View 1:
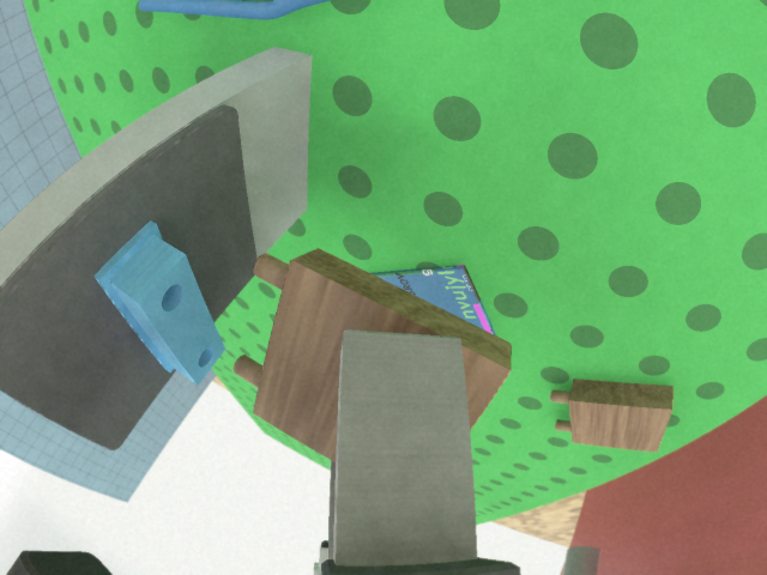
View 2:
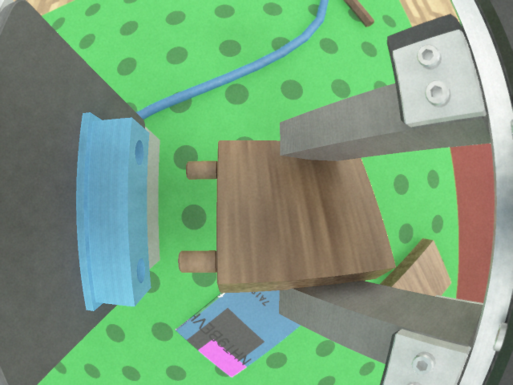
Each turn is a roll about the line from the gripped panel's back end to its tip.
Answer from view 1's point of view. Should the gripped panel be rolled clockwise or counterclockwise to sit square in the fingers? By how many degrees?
31° counterclockwise

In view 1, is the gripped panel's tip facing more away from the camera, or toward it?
Away
